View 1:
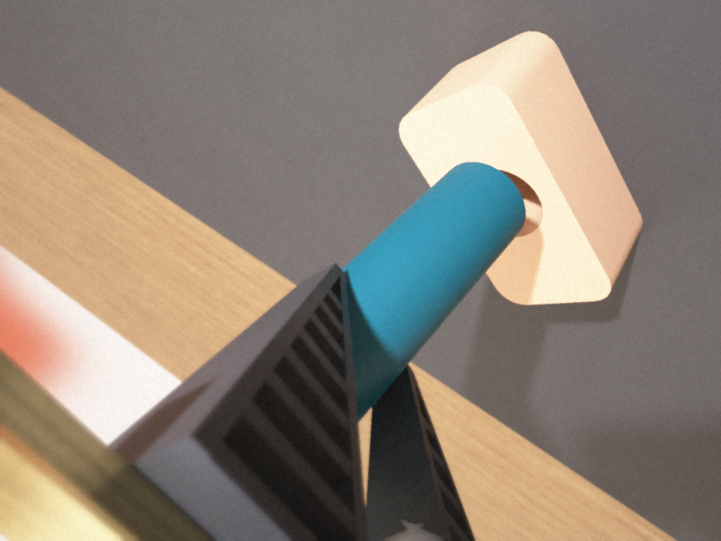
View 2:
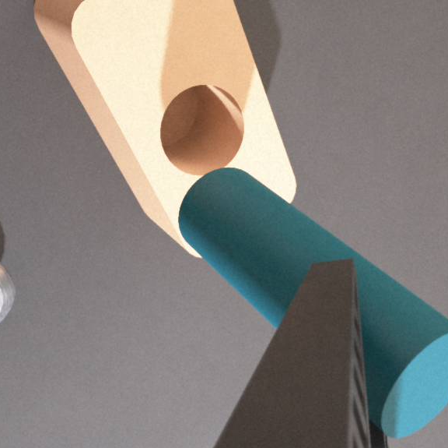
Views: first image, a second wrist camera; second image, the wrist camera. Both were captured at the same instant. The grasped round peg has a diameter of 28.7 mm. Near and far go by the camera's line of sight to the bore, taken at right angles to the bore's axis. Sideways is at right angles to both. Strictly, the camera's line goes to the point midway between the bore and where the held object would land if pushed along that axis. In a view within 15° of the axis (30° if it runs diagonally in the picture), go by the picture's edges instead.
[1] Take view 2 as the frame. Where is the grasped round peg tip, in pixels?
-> [221, 210]

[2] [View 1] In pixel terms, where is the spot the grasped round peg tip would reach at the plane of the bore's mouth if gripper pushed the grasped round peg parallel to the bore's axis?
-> [512, 162]

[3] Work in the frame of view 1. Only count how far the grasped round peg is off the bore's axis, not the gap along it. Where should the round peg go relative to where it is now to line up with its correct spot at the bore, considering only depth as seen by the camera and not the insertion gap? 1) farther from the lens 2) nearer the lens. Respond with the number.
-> 1

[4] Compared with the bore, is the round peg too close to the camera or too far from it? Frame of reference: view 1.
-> Too close

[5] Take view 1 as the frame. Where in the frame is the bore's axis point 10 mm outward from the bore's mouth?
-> [489, 221]

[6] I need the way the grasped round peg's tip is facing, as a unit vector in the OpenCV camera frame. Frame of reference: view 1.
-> [0.61, -0.57, 0.55]

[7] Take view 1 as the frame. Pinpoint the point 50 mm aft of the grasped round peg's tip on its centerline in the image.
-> [388, 301]

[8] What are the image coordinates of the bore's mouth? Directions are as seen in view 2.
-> [204, 131]

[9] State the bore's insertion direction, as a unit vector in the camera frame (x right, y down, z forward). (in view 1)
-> [0.55, -0.65, 0.51]

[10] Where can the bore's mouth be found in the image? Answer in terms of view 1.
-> [502, 204]

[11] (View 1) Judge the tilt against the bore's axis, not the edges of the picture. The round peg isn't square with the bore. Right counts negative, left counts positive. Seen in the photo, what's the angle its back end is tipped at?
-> 5°

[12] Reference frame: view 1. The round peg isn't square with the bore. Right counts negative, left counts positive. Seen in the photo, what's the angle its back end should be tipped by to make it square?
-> -5°

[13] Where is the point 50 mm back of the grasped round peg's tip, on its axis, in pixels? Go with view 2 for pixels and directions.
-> [319, 292]

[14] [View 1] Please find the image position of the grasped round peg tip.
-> [482, 203]

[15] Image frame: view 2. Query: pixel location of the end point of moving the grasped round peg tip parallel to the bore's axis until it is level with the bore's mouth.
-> [188, 187]

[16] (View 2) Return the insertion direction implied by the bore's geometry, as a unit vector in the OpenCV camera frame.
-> [-0.63, -0.42, 0.66]

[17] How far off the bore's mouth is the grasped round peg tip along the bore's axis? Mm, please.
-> 22.7 mm

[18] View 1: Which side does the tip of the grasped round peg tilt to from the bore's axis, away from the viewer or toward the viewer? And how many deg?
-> away, 3°

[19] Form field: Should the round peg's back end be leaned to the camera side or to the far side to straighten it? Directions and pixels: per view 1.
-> The back end should be leaned 3° to the far side.
